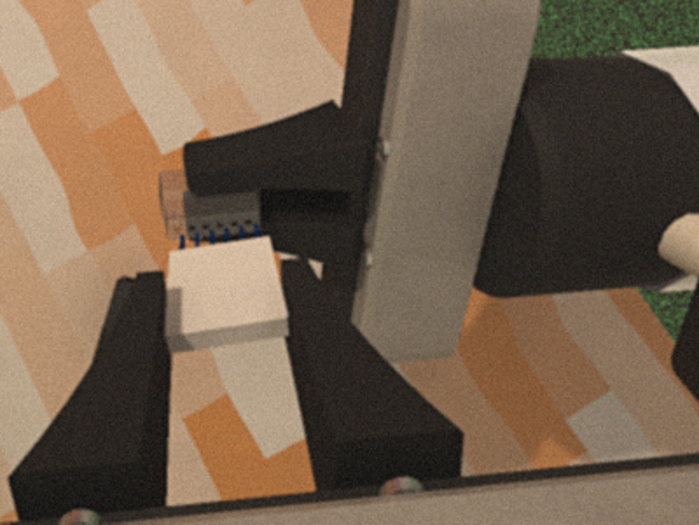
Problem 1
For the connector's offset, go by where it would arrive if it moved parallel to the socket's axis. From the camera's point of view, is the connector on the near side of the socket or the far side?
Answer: The near side.
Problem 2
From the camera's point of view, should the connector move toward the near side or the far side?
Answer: Toward the far side.
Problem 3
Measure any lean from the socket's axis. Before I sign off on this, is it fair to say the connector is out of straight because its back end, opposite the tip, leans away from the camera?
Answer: No
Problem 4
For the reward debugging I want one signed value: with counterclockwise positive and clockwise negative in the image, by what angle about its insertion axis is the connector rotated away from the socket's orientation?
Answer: 4°
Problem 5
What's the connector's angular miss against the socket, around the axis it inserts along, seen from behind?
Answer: 4 degrees counterclockwise
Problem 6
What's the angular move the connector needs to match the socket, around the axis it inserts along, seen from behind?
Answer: 4 degrees clockwise
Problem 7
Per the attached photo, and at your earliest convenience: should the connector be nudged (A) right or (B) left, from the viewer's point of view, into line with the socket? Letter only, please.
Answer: B
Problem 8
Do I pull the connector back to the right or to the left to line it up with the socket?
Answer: left
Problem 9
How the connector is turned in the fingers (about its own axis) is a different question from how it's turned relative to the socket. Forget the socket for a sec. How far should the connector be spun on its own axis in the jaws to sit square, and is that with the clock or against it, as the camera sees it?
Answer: 4 degrees with the clock
